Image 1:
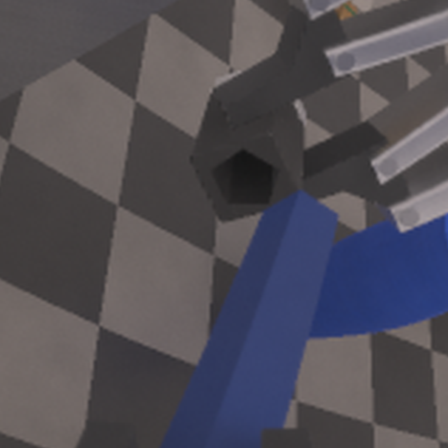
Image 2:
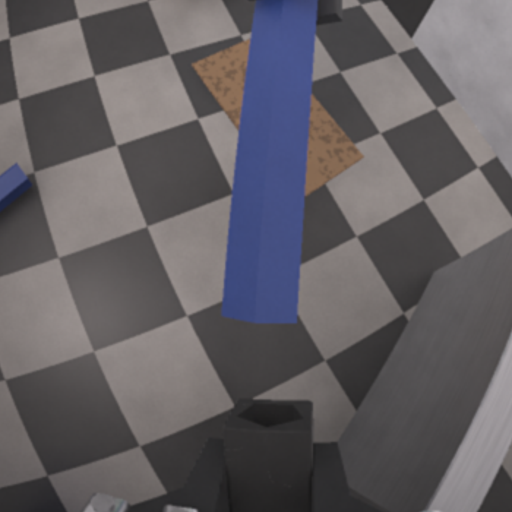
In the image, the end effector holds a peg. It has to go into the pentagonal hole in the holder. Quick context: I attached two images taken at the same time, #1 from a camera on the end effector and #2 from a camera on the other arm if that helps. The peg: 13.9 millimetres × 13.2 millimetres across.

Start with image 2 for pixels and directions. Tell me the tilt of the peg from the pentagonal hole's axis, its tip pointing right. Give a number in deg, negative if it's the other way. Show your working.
Tip at (260, 319)
50 mm back along its center line: (280, 74)
If it were straight, that would be at (261, 64)
The difference has a component of 19.5 px right
At about 4.83 px/mm, that's 19.5 / 4.83 = 4.0 mm
Its back end leans asin(4.0 / 50) = 5° that way, so its tip points left
Final answer: -5
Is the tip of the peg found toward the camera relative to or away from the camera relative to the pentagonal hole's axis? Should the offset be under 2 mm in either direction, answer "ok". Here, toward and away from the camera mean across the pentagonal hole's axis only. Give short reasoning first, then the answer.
Image 2: tip at (260, 319), pentagonal hole at (270, 413)
Image 1: tip at (301, 223), pentagonal hole at (245, 179)
Let g be the gap along the axis, d the offset away from image 2's camera, and s the offset to the right in image 2
s ≈ -1.5 mm
In image 2 it looks 18.3 mm out along the axis: 0.92 g + 0.4 d = 18.3
In image 1 it looks 11.3 mm across the axis (right is positive): -0.79 d - 0.61 s = 11.3
Solving: g = 25.6 mm, d = -13.1 mm
Final answer: Toward
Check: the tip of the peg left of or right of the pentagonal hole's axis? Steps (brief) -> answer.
Tip at (260, 319), pentagonal hole at (270, 413)
Gap along the axis ≈ 25.7 mm
Pushed straight in, it lands at (264, 438)
Its miss has a component of 7.3 px left
Scale that way ≈ 4.87 px/mm
Offset = 7.3 / 4.87 = 1.5 mm
Final answer: Left
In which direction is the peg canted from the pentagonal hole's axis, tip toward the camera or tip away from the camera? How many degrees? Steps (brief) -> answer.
If it were straight, the peg would be seen about 78° from end-on
It's seen about 84° from end-on
Its back end leans 84 - 78 = 6° away from the camera, so its tip points toward the camera
Final answer: 6° toward
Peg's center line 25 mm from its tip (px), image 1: (277, 296)
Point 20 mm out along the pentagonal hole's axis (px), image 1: (236, 227)
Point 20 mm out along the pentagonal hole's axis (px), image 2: (268, 331)
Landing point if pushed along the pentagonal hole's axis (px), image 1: (304, 161)
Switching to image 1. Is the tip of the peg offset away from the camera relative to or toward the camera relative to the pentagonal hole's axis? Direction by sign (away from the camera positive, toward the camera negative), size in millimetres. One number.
-6.2
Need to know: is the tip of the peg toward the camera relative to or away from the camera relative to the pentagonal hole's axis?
Toward
